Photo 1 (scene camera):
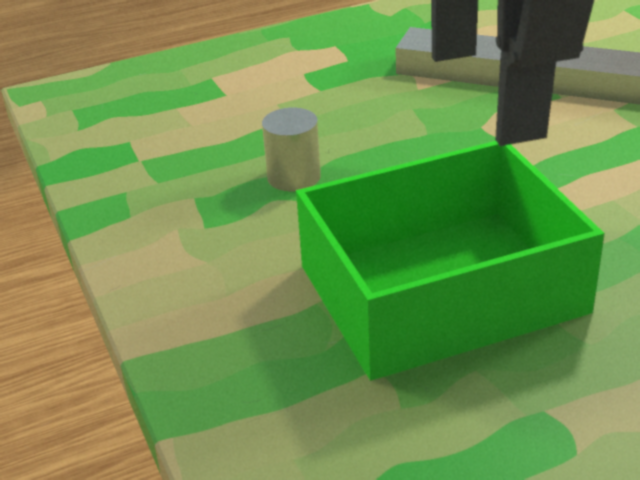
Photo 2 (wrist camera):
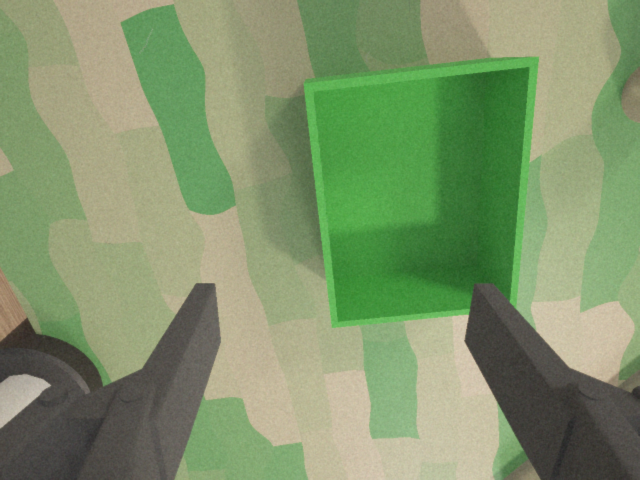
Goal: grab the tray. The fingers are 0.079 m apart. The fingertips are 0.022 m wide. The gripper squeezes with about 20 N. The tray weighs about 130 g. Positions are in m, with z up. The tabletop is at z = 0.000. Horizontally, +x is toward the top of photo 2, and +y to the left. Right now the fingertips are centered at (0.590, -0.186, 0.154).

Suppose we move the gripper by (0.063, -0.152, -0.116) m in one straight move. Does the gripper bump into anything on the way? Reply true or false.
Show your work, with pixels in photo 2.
Path of the gripper's tip: (344, 313) to (626, 83)
Height above the table: 0.154 m to 0.038 m
After 0.175 m, a finger hits the tray at (529, 79).
Answer: true
